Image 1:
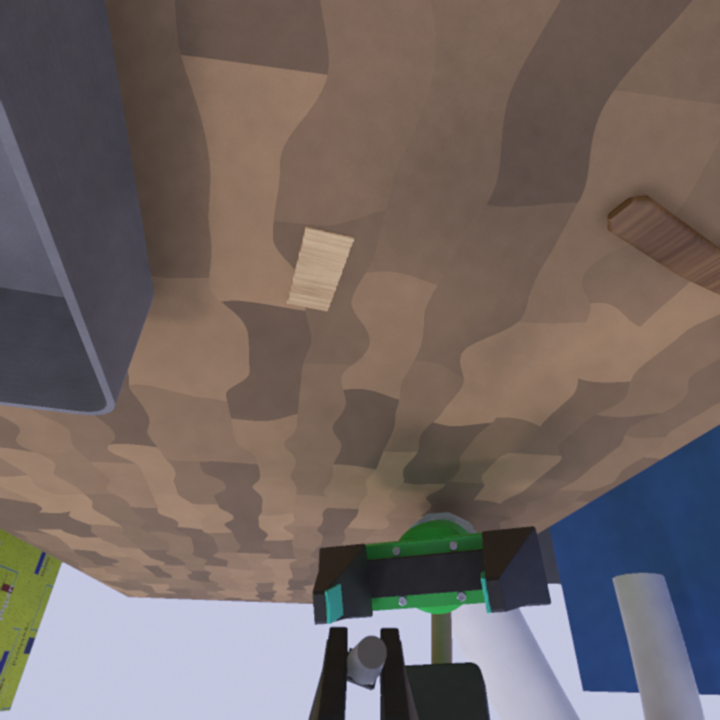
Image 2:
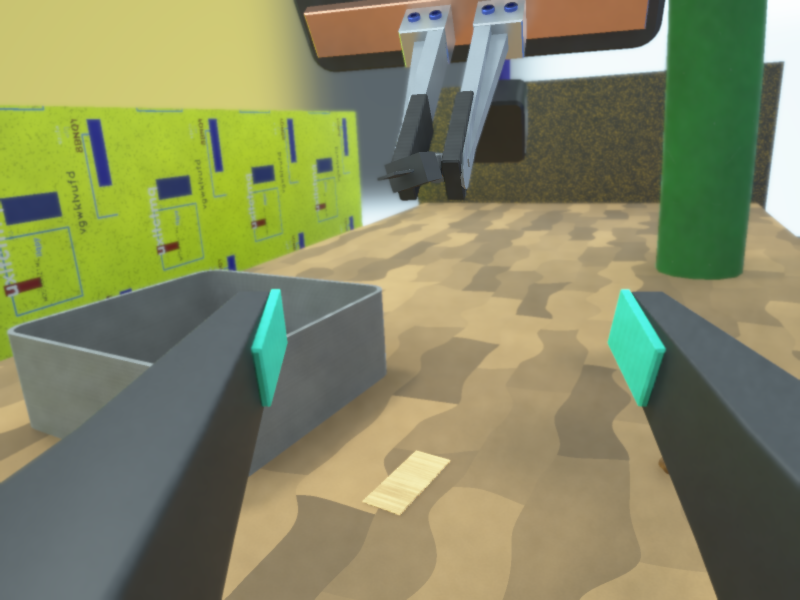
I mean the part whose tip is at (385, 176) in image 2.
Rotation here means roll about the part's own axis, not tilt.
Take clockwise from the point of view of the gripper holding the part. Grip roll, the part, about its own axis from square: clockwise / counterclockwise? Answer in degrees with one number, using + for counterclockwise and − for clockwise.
-17
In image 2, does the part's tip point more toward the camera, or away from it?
toward
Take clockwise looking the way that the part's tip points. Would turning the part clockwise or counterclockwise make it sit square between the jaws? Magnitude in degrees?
counterclockwise, 17°
